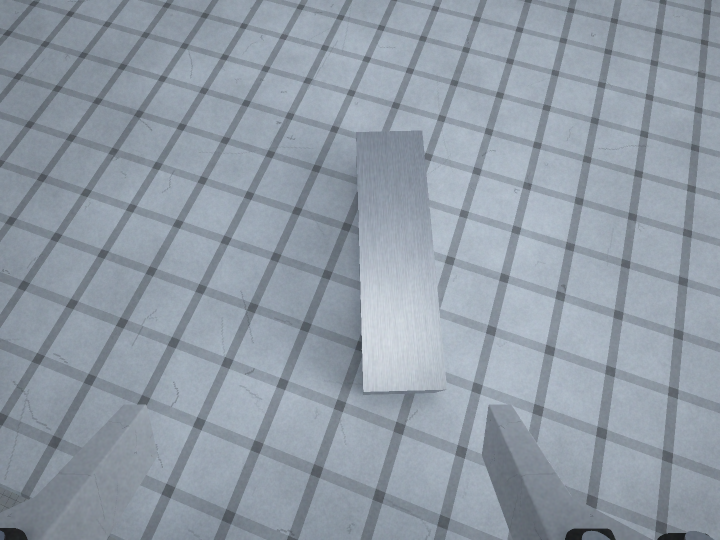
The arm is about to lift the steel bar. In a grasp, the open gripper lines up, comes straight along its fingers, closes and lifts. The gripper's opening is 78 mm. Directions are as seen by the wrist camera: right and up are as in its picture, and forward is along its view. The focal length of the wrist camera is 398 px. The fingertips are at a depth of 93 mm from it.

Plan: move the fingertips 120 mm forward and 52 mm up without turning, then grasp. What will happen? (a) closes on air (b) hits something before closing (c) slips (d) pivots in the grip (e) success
b

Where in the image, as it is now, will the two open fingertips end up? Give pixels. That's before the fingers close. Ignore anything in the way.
(268, 243) and (414, 243)

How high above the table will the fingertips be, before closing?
8 mm

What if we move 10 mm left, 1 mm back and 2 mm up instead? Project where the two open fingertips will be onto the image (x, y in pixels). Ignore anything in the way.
(108, 423) and (445, 423)

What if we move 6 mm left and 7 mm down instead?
(126, 460) and (459, 460)

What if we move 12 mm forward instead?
(176, 412) and (470, 412)

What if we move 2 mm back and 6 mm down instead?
(148, 460) and (487, 460)
